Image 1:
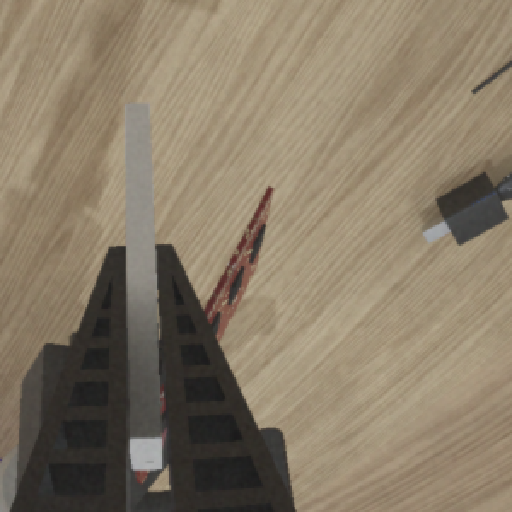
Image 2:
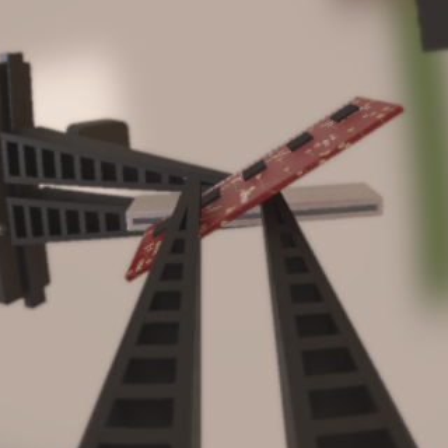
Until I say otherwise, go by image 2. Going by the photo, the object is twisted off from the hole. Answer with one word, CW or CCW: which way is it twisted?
CCW

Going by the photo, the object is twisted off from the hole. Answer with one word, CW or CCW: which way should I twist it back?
CW

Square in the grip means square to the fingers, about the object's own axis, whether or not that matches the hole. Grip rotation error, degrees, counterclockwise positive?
+29°

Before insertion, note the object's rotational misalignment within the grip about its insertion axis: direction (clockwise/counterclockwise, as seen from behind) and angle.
Counterclockwise, 29°

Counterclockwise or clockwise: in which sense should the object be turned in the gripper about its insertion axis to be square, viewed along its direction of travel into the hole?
Clockwise

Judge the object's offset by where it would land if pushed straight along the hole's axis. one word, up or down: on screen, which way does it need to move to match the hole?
down

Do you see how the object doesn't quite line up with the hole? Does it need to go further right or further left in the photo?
It needs to go further right.

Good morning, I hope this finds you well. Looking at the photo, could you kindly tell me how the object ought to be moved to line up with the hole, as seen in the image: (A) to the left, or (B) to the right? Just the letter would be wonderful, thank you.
B
